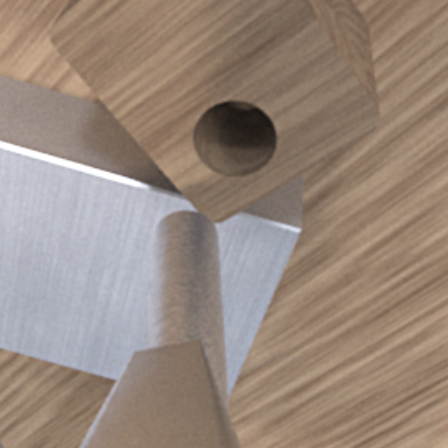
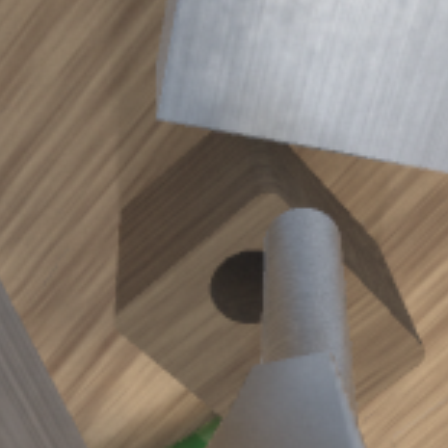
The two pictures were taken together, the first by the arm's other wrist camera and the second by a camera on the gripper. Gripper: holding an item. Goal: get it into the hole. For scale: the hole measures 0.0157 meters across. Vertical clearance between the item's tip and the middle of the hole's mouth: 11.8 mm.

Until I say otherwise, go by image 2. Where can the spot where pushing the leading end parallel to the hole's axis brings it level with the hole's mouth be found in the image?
(293, 210)
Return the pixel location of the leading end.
(302, 241)
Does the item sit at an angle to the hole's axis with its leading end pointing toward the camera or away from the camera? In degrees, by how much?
Toward, 1°
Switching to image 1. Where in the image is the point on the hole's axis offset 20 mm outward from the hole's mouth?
(225, 195)
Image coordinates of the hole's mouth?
(234, 139)
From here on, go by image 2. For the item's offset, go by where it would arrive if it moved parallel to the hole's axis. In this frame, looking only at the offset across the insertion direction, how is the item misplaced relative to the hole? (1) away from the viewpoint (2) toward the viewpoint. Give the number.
2
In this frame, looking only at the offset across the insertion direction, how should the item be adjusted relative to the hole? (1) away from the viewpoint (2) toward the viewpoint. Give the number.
1
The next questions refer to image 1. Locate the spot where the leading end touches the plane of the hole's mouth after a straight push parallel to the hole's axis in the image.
(193, 206)
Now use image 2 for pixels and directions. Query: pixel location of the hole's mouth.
(252, 287)
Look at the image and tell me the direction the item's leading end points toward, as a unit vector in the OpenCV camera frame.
[0.00, -0.59, 0.81]
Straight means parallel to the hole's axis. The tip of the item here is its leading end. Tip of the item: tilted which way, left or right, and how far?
7° to the right
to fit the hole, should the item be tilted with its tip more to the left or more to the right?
left
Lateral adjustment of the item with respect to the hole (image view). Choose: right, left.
Left
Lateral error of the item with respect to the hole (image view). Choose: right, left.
Right
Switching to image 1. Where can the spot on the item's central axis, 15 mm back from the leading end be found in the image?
(185, 284)
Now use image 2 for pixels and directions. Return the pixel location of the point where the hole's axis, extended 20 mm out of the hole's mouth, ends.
(263, 348)
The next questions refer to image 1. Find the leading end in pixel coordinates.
(185, 239)
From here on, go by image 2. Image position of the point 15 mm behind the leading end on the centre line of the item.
(304, 291)
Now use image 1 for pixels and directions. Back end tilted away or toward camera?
toward
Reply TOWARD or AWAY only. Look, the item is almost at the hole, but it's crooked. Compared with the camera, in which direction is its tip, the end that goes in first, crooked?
AWAY
